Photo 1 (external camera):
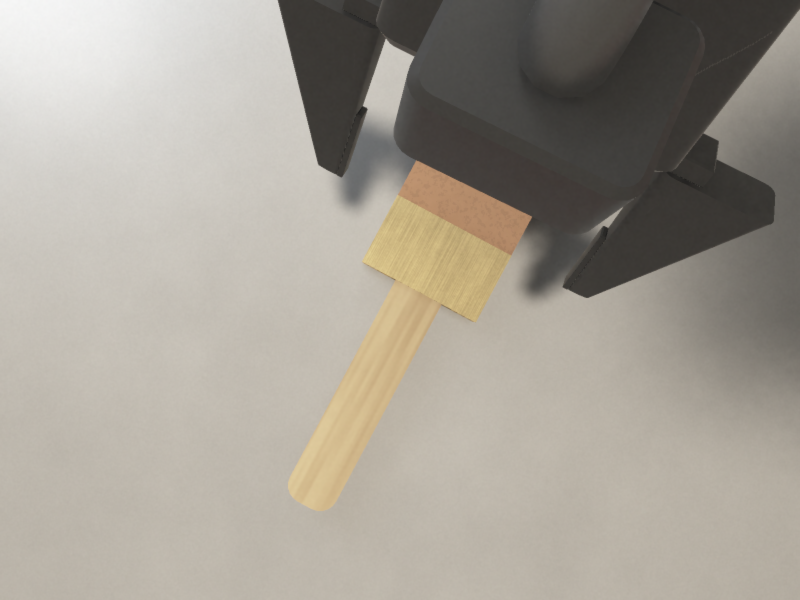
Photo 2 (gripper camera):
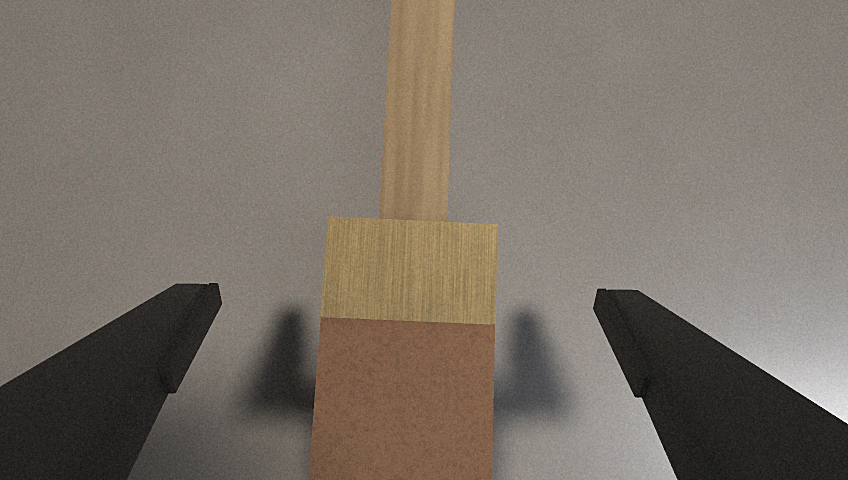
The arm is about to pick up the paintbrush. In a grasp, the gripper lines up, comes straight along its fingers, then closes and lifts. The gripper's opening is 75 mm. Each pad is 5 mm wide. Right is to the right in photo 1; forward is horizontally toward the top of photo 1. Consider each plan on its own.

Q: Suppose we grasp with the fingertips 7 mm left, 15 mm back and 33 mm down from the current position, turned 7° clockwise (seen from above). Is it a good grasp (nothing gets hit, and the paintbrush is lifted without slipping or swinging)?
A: Yes.

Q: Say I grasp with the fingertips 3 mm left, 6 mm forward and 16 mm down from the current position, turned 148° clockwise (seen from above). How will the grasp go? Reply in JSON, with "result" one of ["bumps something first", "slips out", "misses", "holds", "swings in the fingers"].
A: {"result": "misses"}

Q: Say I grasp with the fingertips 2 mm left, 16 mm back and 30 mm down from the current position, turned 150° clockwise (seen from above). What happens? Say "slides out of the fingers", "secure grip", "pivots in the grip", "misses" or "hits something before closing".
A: slides out of the fingers

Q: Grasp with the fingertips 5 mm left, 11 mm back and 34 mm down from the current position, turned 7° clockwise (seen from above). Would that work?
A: Yes.

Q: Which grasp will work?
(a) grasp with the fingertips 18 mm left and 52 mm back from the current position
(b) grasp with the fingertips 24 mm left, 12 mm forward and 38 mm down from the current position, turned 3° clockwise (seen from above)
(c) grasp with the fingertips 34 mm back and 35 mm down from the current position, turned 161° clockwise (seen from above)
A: (c)
